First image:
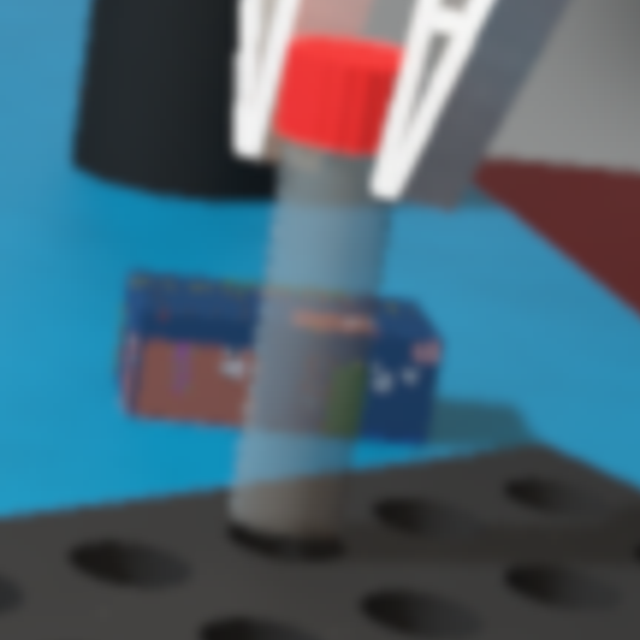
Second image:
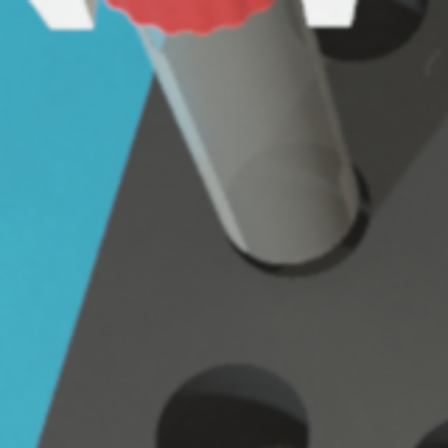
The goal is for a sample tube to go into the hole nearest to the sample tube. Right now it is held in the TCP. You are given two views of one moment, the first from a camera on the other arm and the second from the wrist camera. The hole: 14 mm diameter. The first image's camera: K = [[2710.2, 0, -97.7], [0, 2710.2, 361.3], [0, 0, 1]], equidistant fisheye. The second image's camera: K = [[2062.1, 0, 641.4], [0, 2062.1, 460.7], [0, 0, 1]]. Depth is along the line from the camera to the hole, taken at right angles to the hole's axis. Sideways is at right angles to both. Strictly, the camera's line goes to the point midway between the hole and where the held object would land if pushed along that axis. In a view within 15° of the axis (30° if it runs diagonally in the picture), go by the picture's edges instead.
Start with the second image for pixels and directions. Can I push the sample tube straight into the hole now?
Yes. It's lined up and straight, so push it straight in.
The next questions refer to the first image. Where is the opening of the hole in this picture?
(286, 540)
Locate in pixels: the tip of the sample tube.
(284, 523)
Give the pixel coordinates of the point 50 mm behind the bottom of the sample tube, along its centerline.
(351, 99)
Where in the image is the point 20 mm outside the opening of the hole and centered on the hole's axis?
(313, 375)
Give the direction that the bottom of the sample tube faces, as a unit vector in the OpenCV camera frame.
[-0.11, 0.95, 0.30]
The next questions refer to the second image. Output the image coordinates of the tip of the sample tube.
(290, 204)
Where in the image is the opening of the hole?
(296, 209)
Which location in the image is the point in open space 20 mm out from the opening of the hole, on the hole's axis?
(262, 109)
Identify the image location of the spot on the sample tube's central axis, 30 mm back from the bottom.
(233, 44)
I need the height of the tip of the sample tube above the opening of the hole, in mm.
2.1 mm
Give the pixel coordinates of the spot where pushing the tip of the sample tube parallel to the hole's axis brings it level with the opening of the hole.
(293, 213)
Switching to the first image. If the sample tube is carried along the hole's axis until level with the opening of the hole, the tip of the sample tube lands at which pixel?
(282, 540)
